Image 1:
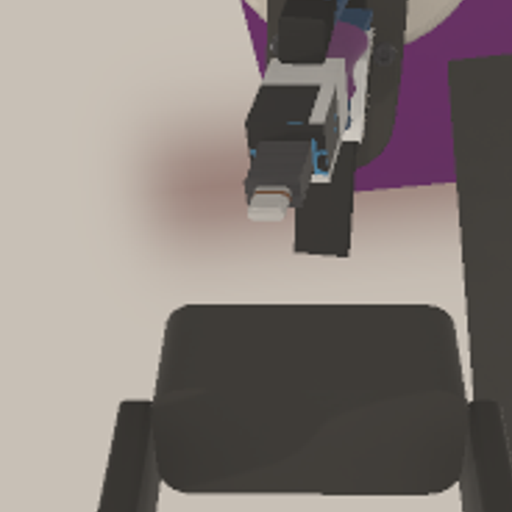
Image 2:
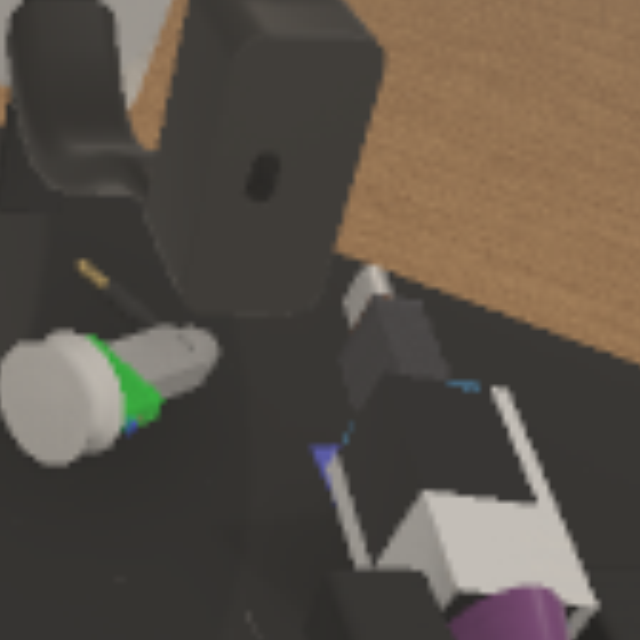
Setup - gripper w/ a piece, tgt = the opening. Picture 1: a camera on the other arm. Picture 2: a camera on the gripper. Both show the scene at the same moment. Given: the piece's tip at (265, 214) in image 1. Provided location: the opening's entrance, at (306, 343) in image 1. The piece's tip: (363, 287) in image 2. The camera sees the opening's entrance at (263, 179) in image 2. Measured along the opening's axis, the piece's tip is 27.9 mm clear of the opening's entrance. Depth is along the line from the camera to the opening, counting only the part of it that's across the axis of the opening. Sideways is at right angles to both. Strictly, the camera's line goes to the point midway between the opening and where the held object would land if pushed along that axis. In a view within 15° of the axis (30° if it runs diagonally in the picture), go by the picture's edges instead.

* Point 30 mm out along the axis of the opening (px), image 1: (307, 214)
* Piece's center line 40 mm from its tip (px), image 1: (314, 76)
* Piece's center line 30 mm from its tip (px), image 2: (464, 573)
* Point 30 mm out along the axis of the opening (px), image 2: (368, 355)
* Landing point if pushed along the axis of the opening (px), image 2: (265, 130)
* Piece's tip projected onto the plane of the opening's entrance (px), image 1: (258, 336)
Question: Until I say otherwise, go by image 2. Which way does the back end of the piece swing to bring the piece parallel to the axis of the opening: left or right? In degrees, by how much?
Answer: Right, 9°
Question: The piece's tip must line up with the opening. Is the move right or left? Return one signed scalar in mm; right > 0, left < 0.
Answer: -2.6
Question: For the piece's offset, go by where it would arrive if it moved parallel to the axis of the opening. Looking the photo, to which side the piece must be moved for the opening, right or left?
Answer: Left
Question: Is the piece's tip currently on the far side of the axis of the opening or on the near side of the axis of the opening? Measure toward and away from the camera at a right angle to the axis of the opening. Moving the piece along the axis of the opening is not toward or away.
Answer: Near side
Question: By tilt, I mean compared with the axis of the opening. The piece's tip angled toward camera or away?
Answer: toward
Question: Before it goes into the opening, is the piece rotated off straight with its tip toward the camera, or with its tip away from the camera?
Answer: It's rotated with its tip toward the camera.
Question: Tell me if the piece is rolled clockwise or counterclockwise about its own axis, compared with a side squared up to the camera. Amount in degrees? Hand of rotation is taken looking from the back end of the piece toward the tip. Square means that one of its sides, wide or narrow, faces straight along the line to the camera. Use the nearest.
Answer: Hard to tell from this view: somewhere between 52° clockwise and 20° clockwise. A closer look or another angle would help.
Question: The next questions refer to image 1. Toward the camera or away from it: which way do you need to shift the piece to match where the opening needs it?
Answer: Away
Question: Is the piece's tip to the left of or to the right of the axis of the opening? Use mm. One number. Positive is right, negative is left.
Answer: -5.8
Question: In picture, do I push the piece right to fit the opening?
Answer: Yes
